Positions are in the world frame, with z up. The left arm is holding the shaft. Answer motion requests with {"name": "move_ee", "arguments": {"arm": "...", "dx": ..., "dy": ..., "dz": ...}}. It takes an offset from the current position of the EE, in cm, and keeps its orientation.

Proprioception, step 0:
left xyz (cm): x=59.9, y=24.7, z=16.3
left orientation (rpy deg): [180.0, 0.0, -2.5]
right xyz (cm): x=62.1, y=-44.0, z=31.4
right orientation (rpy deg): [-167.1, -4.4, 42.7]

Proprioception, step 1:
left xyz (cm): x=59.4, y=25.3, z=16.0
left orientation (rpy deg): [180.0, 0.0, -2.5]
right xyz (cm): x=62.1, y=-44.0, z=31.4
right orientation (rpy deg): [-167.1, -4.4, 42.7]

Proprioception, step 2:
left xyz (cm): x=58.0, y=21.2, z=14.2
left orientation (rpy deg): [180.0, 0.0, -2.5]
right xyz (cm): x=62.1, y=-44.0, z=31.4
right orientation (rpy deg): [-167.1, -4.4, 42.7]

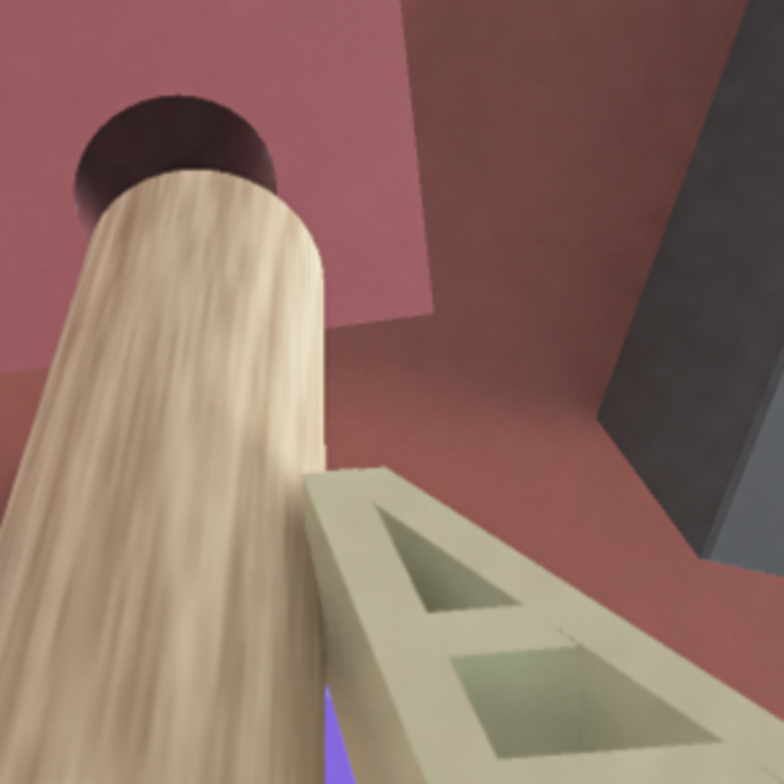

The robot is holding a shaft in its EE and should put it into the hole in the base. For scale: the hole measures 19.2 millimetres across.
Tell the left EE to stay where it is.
{"name": "move_ee", "arguments": {"arm": "left", "dx": 0.0, "dy": 0.0, "dz": 0.0}}
